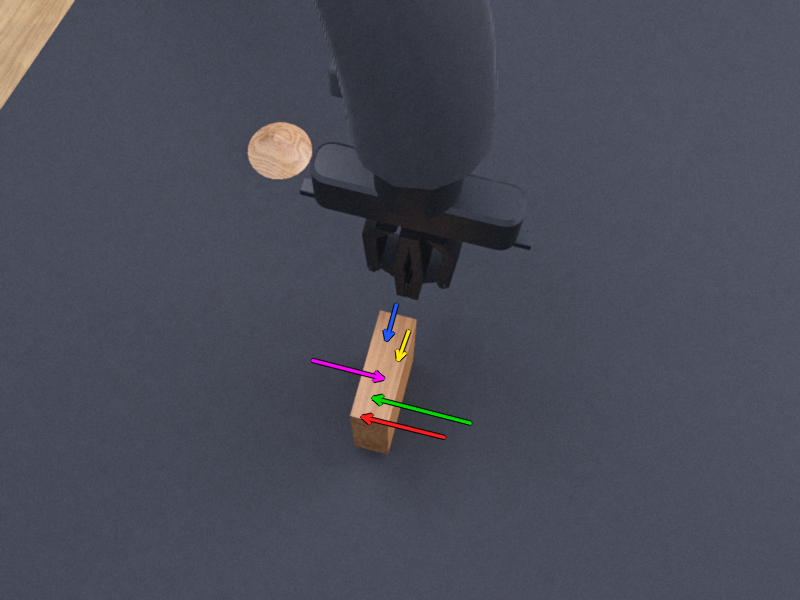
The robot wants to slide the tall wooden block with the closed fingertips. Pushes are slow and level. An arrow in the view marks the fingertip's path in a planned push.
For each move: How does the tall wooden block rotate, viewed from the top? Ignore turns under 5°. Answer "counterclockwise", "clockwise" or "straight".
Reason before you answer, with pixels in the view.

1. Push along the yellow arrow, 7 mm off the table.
Center of mass: [384, 385]
Path: [408, 331] to [398, 359]
The line of the push goes through the center of mass.
That leaves almost no lever to turn it.
Answer: straight
